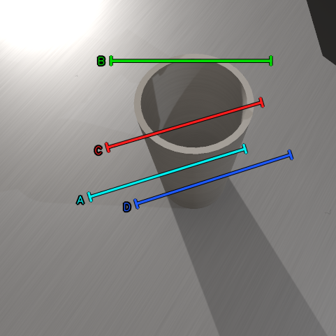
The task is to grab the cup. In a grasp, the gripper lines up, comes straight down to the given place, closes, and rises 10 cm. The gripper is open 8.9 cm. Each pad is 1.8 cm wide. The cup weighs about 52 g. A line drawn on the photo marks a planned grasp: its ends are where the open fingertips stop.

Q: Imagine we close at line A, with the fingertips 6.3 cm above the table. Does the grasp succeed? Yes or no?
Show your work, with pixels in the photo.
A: Open fingertips: (89, 196) and (244, 148)
Way in: a finger hits the cup at (246, 107).
Answer: No
